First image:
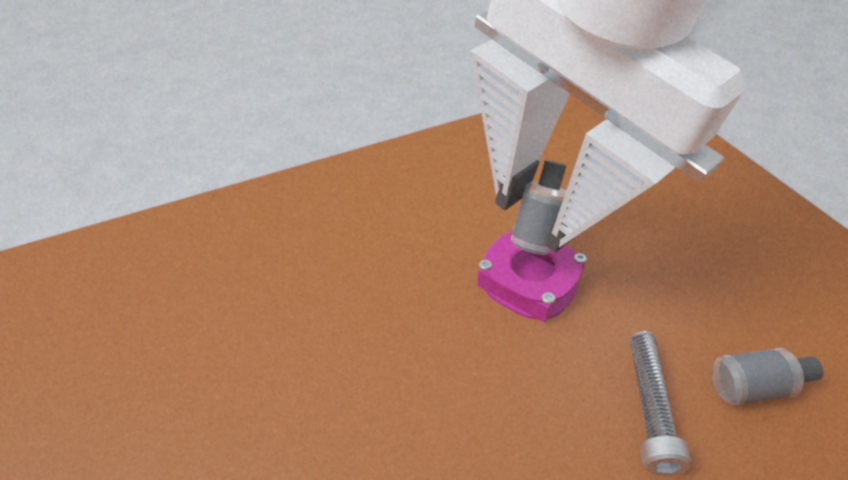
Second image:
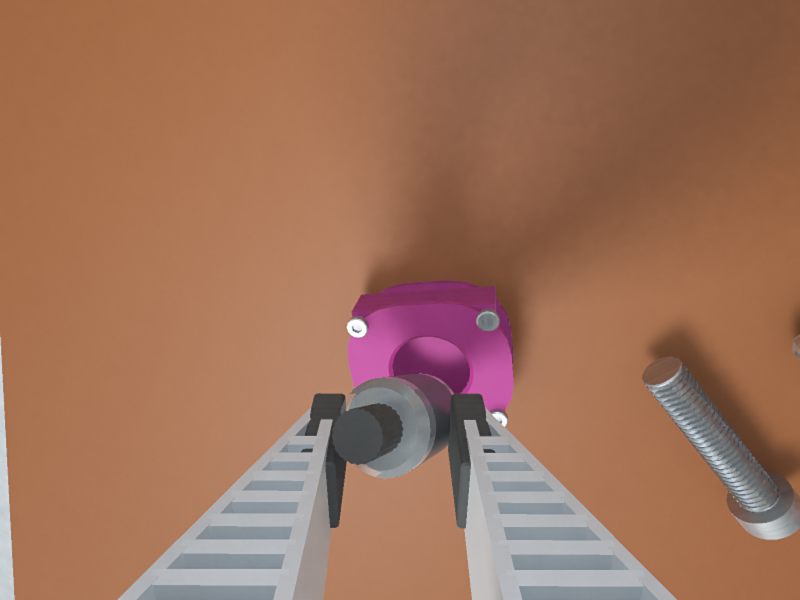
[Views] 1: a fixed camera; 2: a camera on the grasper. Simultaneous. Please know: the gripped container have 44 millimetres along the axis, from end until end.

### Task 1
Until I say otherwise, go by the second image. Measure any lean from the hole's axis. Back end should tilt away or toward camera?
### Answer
away

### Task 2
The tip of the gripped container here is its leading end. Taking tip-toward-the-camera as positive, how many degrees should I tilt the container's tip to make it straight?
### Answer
29 degrees

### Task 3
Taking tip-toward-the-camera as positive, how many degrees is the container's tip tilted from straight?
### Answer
-29 degrees

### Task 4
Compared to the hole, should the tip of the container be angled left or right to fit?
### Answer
Left.

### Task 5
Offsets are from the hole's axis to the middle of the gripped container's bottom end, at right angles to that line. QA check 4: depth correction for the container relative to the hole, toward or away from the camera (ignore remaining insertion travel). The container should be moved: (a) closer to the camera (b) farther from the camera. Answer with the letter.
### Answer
a
